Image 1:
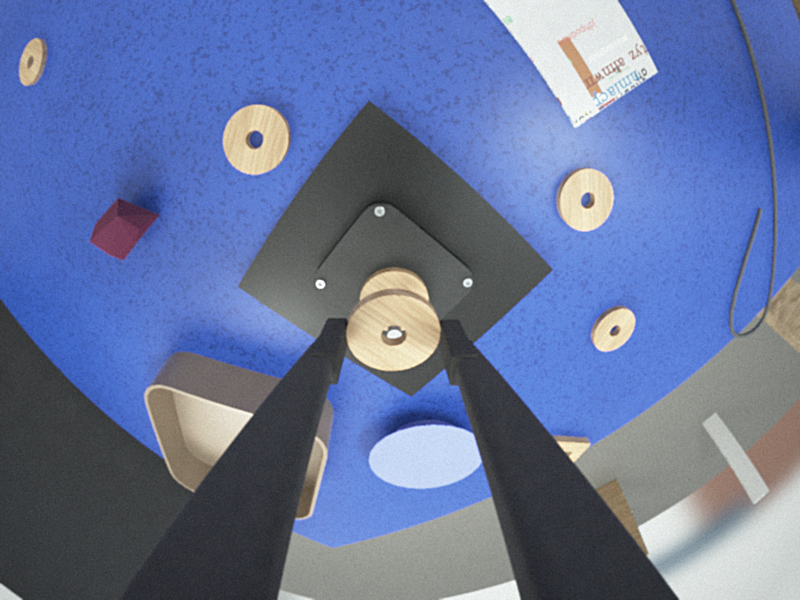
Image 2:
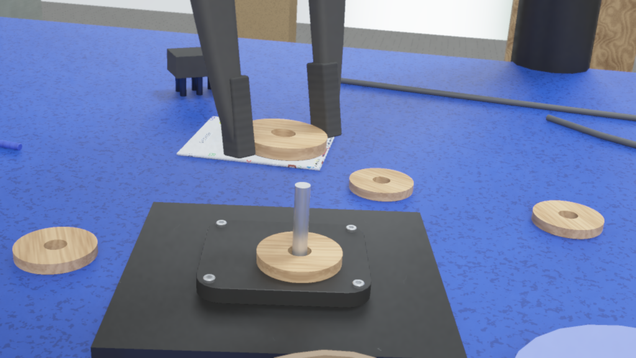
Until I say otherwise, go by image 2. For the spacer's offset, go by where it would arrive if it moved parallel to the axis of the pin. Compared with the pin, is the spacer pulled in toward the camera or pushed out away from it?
Pushed out
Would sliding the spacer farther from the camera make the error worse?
Yes
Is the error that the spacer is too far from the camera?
Yes
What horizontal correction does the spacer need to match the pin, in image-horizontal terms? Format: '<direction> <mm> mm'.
right 8.6 mm
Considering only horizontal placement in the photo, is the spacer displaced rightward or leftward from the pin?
It's displaced leftward.
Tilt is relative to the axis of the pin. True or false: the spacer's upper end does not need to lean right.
true
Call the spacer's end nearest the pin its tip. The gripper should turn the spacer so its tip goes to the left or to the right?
So the tip goes to the right.
